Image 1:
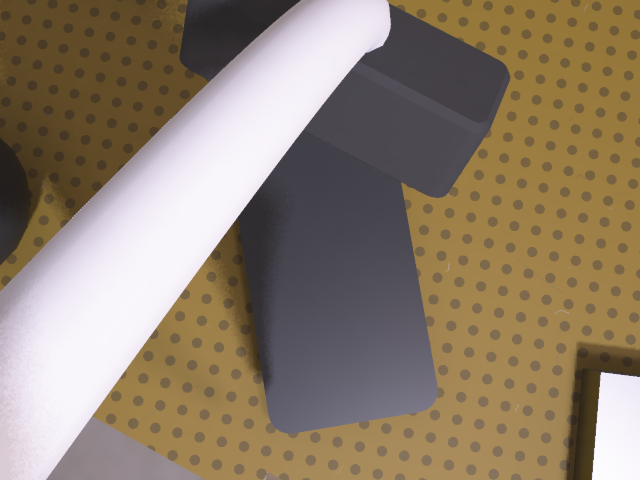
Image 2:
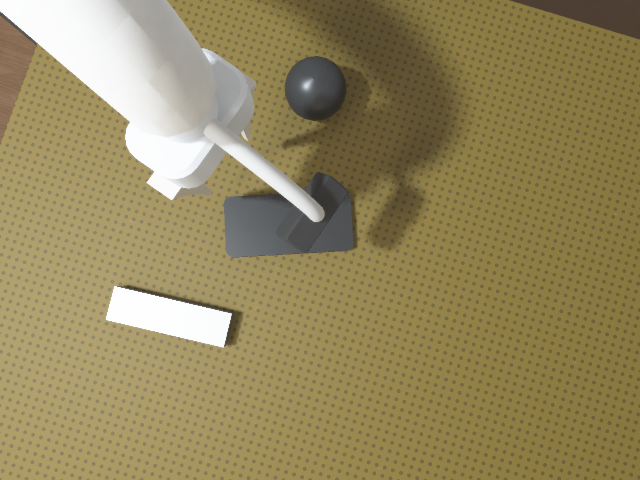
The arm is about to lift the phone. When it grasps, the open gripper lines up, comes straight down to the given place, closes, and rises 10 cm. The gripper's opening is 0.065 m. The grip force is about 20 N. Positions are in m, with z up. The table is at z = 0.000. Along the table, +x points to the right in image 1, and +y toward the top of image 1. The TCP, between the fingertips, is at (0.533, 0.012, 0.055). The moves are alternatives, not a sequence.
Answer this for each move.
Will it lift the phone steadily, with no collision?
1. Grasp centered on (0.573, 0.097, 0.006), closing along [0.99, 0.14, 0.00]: No.
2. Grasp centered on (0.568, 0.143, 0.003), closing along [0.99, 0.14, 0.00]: No.
